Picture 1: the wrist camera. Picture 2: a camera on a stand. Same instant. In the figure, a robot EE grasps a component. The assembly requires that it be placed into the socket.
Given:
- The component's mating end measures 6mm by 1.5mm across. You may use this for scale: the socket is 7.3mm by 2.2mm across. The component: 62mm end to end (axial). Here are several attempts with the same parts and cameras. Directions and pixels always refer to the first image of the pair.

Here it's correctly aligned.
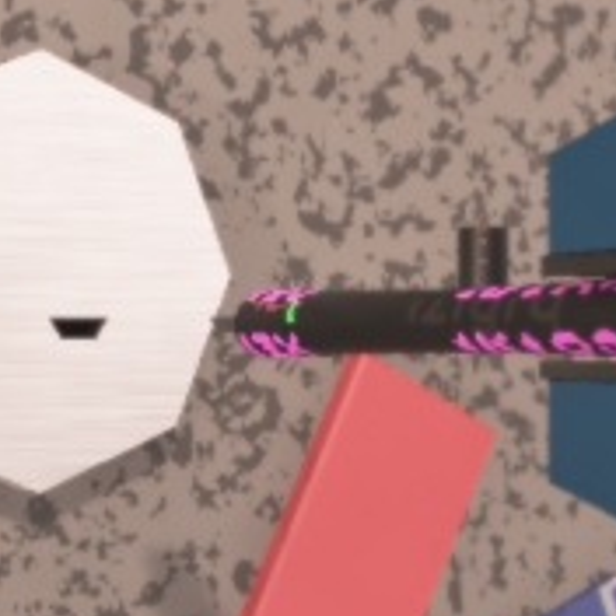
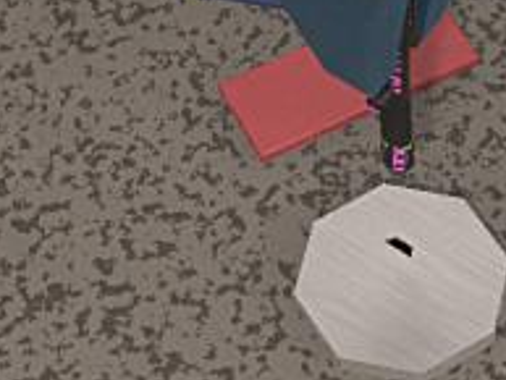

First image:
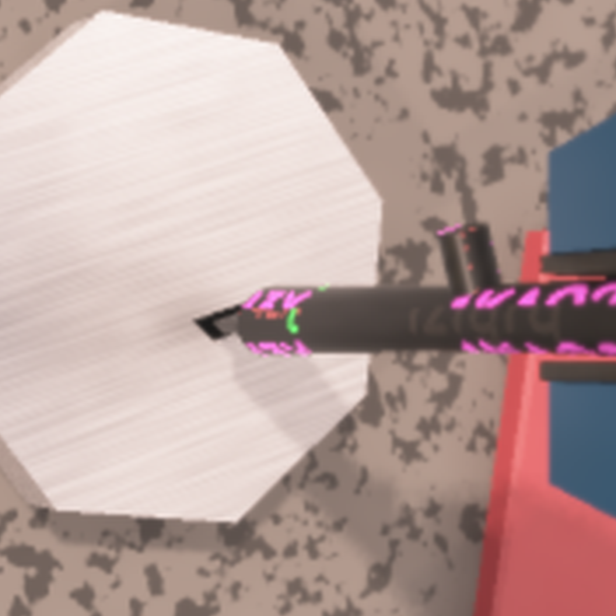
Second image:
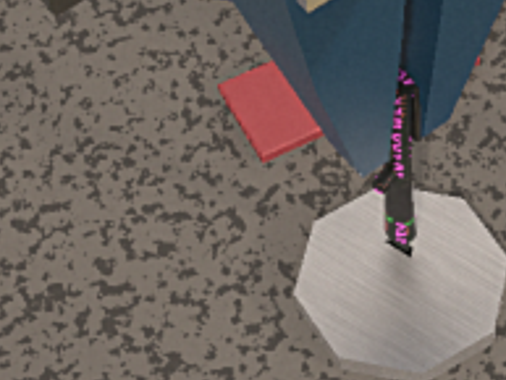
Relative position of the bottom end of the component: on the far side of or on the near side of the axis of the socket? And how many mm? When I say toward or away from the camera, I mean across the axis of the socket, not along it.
Near side, 0.1 mm
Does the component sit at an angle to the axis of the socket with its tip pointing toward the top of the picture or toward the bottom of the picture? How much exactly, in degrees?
0°
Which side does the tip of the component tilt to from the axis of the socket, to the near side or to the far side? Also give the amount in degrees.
Near side, 1°
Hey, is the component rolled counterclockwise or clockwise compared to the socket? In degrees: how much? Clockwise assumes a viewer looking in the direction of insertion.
0°

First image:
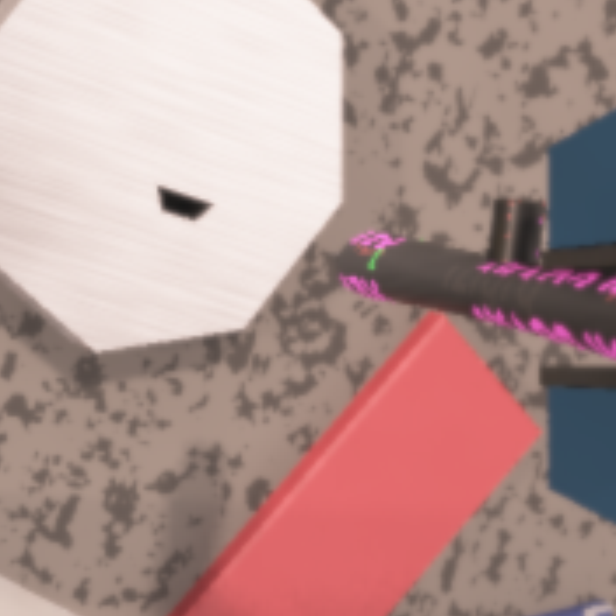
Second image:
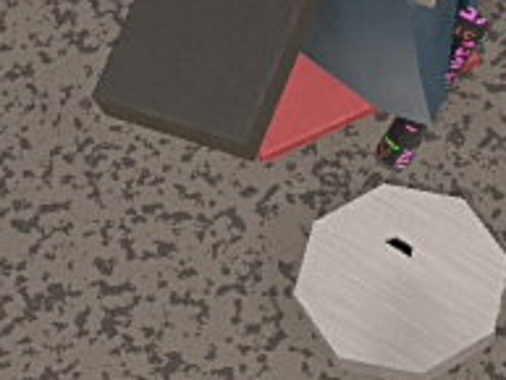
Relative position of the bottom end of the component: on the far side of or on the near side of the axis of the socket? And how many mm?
Far side, 3.9 mm
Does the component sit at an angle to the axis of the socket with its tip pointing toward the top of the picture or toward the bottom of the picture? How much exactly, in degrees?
0°
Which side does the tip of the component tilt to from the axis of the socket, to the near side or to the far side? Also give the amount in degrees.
Far side, 17°
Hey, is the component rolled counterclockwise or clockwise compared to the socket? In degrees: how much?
Counterclockwise, 14°

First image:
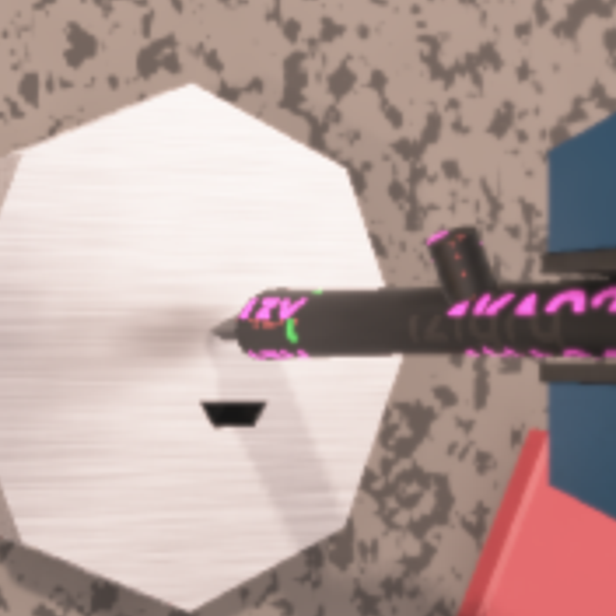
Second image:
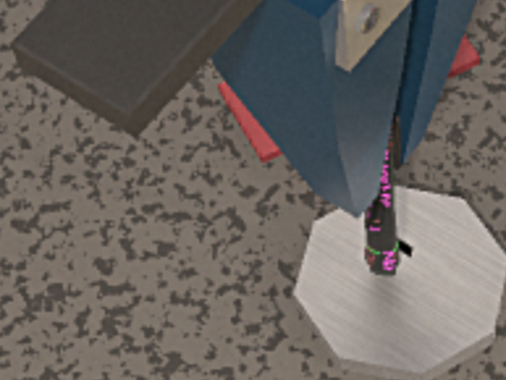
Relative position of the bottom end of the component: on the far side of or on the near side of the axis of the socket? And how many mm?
Near side, 1.4 mm
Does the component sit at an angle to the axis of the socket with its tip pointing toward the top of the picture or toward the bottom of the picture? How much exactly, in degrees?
0°
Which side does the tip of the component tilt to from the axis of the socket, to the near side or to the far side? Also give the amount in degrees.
0°
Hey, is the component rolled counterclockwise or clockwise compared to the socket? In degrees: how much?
Counterclockwise, 26°

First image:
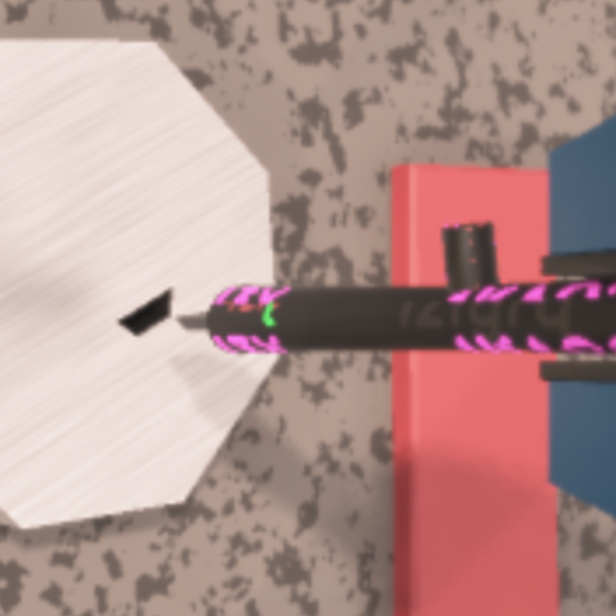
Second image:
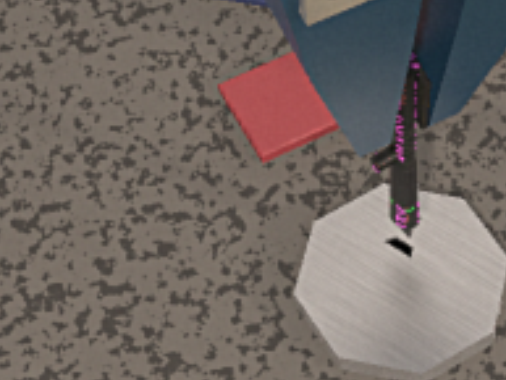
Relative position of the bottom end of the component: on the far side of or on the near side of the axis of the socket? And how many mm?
Near side, 1.4 mm
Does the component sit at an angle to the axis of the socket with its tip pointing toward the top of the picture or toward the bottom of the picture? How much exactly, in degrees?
0°
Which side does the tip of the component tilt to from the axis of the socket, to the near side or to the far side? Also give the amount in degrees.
0°
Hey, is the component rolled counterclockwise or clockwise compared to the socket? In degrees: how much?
Clockwise, 19°

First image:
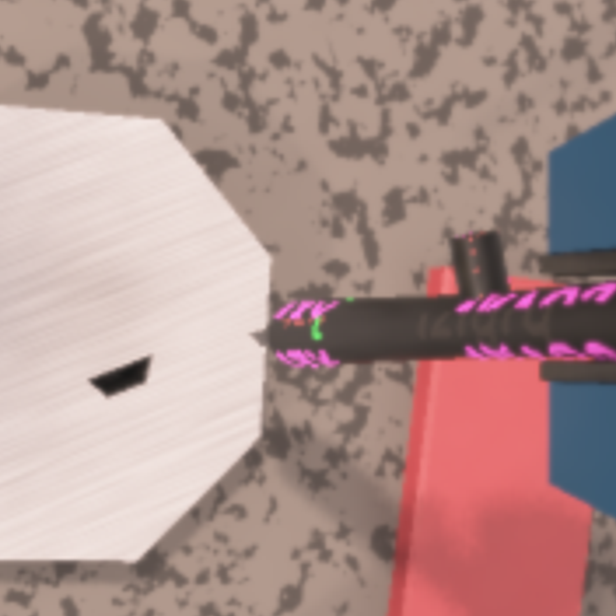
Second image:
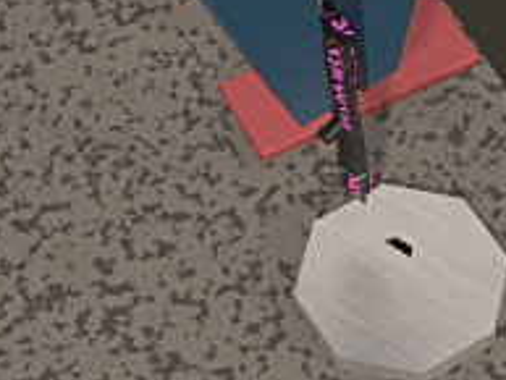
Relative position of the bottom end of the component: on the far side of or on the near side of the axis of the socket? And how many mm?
Far side, 8.4 mm
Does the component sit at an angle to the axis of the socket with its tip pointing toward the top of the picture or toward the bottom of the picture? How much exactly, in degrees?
Down, 3°
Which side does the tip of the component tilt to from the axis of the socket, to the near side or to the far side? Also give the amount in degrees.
Far side, 1°
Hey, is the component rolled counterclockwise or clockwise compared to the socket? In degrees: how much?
Clockwise, 8°
